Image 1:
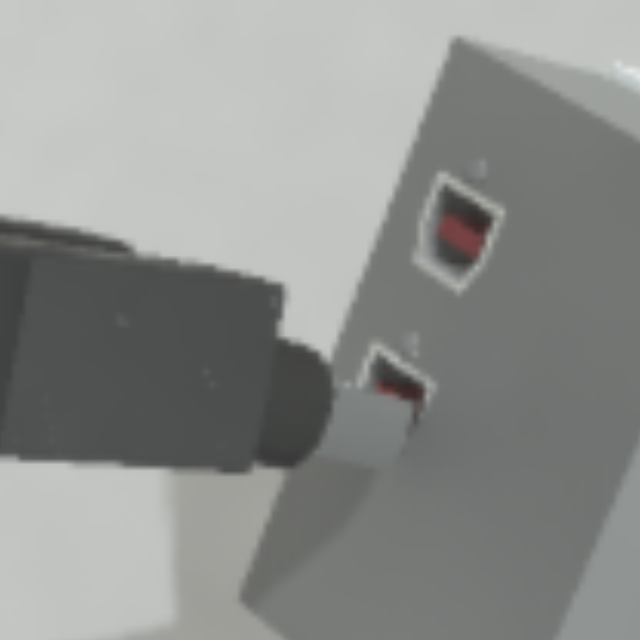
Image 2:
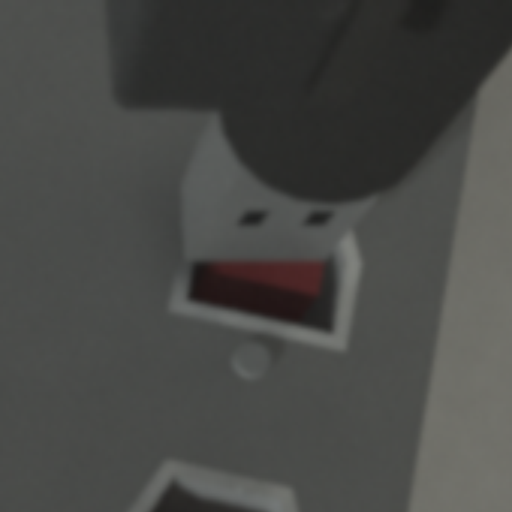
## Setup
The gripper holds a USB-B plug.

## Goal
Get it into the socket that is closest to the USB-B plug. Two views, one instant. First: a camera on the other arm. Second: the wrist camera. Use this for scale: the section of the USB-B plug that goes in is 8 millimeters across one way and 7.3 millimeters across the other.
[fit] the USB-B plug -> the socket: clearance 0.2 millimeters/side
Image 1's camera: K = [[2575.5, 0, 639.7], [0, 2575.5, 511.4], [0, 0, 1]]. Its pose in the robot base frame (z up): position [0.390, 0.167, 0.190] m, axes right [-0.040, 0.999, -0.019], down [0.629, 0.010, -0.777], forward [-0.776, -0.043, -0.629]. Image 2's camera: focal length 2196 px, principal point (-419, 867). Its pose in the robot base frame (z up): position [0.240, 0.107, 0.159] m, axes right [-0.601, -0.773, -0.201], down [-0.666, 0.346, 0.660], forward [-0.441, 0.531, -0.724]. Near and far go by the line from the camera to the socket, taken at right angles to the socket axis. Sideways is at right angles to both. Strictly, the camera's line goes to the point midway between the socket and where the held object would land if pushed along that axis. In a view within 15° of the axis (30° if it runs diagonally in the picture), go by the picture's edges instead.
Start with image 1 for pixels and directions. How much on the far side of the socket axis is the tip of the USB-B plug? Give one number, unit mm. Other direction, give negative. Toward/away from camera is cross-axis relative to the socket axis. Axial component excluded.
-1.2

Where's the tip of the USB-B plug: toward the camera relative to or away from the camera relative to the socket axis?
Toward

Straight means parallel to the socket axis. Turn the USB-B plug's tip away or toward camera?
toward

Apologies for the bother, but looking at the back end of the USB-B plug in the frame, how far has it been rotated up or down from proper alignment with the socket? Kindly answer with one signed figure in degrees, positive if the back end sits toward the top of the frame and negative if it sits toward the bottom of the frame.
+7°

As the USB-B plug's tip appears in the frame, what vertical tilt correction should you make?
Tip tilted up

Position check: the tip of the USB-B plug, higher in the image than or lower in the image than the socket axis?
Lower

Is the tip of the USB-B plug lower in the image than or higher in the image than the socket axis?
Lower

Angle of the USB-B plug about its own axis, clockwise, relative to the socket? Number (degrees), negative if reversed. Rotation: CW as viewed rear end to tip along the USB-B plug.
-14

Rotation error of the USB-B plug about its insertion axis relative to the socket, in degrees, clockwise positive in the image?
-14
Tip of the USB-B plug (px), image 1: (379, 430)
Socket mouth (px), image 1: (388, 404)
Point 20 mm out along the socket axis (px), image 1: (235, 387)
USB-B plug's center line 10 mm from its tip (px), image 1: (308, 411)
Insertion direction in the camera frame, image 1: [0.64, 0.05, 0.76]
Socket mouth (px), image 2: (270, 258)
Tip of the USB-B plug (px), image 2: (251, 200)
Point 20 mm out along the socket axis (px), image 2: (401, 42)
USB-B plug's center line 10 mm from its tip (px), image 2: (308, 115)
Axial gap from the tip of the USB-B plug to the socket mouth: 2.0 mm
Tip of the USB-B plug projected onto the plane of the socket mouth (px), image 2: (240, 219)
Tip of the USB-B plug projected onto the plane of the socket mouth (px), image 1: (393, 432)
